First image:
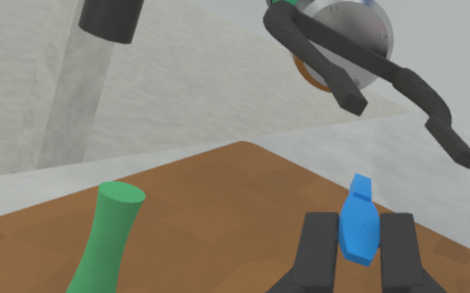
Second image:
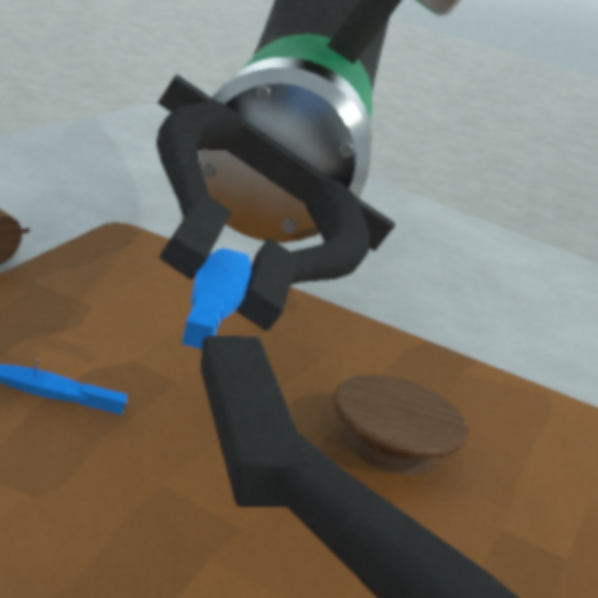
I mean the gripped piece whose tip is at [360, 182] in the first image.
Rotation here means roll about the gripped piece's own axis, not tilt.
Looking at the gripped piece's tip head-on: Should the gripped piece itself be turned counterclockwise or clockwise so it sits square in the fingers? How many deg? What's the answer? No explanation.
21.6 degrees clockwise
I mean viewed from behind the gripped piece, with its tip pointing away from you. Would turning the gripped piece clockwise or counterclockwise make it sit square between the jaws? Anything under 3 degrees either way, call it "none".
Counterclockwise
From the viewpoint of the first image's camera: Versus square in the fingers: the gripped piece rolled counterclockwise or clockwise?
Clockwise
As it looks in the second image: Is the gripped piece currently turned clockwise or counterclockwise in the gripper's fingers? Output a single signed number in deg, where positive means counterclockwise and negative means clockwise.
21.6
